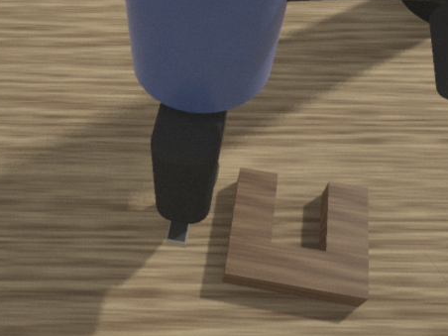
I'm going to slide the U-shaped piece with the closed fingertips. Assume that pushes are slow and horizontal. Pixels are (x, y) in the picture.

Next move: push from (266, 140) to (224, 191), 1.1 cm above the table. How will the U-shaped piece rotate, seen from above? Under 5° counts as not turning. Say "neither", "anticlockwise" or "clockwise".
anticlockwise
